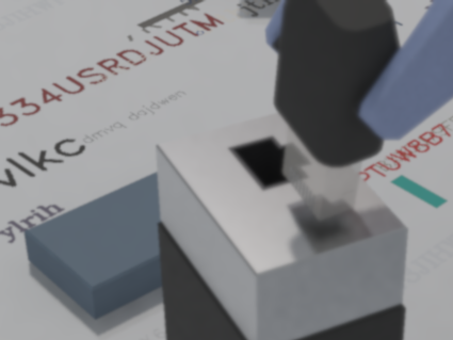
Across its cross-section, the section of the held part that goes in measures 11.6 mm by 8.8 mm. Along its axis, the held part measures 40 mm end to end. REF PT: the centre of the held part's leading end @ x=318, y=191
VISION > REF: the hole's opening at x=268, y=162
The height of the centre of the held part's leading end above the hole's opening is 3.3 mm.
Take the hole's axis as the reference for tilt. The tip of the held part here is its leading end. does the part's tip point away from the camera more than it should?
yes

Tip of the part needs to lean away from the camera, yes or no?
No

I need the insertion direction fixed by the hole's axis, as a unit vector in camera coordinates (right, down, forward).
[-0.07, 0.74, 0.67]

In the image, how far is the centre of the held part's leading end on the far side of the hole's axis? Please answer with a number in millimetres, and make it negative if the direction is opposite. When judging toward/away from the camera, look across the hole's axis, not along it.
-12.4

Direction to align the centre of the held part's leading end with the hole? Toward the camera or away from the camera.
Away

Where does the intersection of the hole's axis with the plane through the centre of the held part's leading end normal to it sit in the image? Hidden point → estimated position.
x=267, y=146

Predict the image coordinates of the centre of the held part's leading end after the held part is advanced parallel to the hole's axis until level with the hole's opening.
x=317, y=207

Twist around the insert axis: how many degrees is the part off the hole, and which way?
3.4°, counterclockwise

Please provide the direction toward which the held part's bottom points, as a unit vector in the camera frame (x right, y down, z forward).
[-0.15, 0.61, 0.78]
